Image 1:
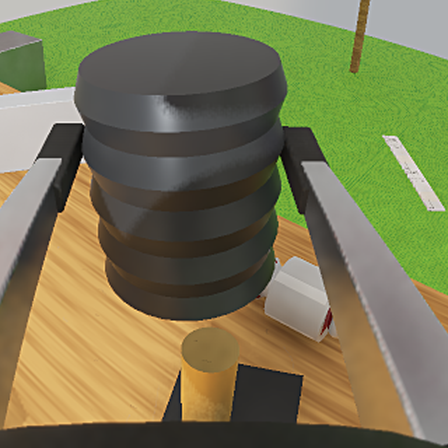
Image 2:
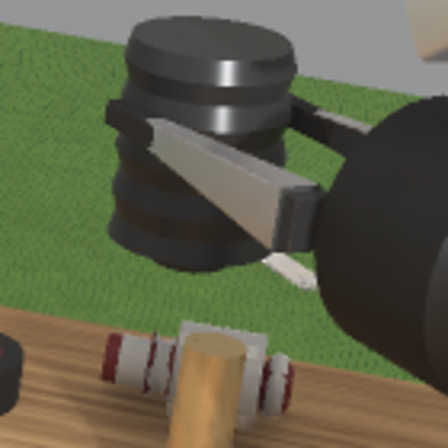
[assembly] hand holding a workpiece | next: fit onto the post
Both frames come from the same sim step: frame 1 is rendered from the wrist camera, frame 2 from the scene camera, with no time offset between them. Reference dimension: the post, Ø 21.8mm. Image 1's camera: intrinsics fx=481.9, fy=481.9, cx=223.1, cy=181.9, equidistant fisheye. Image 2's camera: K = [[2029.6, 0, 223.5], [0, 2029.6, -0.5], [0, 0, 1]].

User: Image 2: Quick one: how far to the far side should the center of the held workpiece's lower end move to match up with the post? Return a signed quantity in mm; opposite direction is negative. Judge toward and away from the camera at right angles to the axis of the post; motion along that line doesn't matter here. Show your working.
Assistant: Image 2: bottom at (189, 257), post at (215, 344)
Image 1: bottom at (190, 274), post at (210, 349)
Let g be the gap along the axis, d the offset away from image 2's camera, and s the offset to the right in image 2
s ≈ -13.3 mm
In image 2 it looks 27.2 mm out along the axis: 0.93 g + 0.36 d = 27.2
In image 1 it looks -8.4 mm across the axis (right is positive): 0.54 d + 0.84 s = -8.4
Solving: g = 27.3 mm, d = 5.1 mm
Final answer: -5.1
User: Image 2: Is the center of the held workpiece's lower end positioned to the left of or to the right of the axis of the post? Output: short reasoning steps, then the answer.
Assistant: Bottom at (189, 257), post at (215, 344)
Gap along the axis ≈ 27.2 mm
Pushed straight on, it lands at (178, 332)
Its miss has a component of 39.1 px left
Scale that way ≈ 2.93 px/mm
Offset = 39.1 / 2.93 = 13.3 mm
Final answer: Left
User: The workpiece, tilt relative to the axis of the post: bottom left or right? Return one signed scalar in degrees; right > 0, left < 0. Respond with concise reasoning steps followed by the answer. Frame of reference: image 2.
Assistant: Bottom at (189, 257)
50 mm back along its center line: (204, 117)
If it were straight, that would be at (212, 117)
The difference has a component of 7.3 px left
At about 3.0 px/mm, that's 7.3 / 3.0 = 2.4 mm
Its upper end leans asin(2.4 / 50) = 3° that way, so its bottom points right
Final answer: 3
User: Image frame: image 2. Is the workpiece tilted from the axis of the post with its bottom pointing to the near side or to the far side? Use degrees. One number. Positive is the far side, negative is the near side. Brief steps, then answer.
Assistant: If it were straight, the workpiece would be seen about 71° from end-on
It's seen about 69° from end-on
Its upper end leans 71 - 69 = 2° to the near side, so its bottom points to the far side
Final answer: 2
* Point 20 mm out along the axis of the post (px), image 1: (212, 314)
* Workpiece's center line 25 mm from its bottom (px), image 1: (187, 217)
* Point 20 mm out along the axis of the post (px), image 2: (224, 289)
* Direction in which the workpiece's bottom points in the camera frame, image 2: [-0.10, 0.97, 0.24]
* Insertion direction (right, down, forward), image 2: [-0.15, 0.97, 0.21]
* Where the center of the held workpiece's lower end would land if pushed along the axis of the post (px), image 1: (190, 324)
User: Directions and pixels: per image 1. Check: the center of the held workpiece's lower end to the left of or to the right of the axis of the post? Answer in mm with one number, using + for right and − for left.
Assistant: -8.0
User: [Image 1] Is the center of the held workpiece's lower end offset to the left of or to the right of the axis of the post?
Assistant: Left
